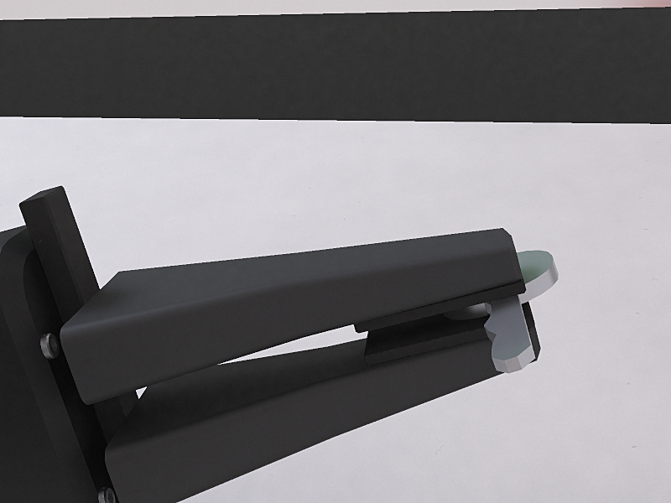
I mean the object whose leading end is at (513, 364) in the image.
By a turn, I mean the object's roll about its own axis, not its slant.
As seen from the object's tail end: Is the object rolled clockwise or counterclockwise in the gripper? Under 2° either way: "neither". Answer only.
Clockwise
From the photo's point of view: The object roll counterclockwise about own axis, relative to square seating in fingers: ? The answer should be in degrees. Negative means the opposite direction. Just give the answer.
5
